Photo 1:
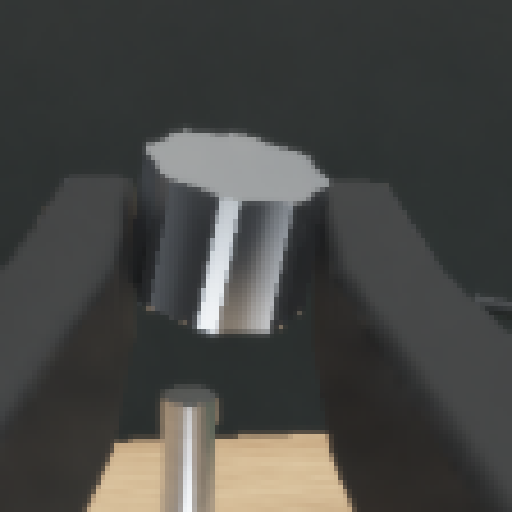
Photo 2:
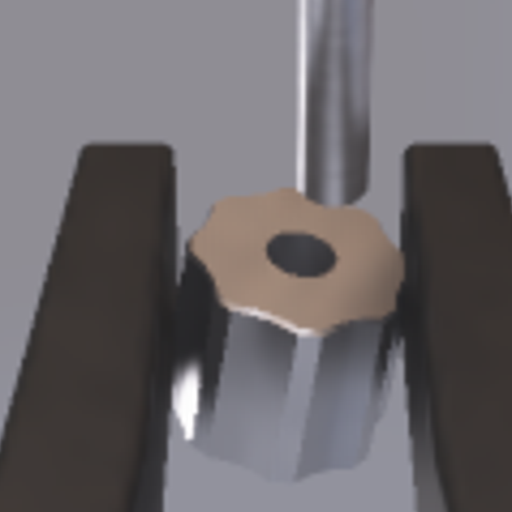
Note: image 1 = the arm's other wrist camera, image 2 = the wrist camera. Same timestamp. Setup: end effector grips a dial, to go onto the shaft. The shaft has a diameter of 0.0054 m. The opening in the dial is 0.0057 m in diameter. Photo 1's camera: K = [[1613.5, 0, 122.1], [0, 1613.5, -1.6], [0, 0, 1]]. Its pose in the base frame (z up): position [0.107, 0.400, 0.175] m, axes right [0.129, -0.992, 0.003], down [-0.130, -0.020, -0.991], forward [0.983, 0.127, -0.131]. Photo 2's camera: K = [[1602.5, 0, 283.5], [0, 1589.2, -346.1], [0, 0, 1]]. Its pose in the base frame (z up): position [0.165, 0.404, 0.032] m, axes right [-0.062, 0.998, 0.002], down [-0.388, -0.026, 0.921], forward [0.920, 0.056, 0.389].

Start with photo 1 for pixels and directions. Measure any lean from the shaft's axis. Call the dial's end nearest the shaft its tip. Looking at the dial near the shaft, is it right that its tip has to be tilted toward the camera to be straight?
Yes
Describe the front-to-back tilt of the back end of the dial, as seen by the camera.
Leaning toward the camera
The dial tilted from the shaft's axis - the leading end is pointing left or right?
left
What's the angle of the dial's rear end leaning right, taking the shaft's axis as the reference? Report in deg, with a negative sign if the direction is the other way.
9
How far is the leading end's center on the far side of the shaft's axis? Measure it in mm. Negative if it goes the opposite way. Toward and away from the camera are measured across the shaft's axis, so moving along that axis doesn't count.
3
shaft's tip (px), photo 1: (188, 395)
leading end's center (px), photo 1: (213, 292)
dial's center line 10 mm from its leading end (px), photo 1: (230, 199)
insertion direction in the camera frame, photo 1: [0.00, 0.99, 0.13]
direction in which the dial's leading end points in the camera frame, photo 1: [-0.15, 0.95, 0.26]
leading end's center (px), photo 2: (301, 254)
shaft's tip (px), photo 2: (333, 181)
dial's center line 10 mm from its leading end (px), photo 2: (281, 359)
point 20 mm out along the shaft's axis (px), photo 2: (330, 379)
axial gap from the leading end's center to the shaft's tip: 10 mm
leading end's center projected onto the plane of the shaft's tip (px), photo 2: (301, 156)
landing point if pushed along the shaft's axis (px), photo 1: (212, 386)
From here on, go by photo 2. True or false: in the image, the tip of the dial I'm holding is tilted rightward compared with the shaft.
True
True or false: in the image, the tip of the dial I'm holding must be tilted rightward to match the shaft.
False
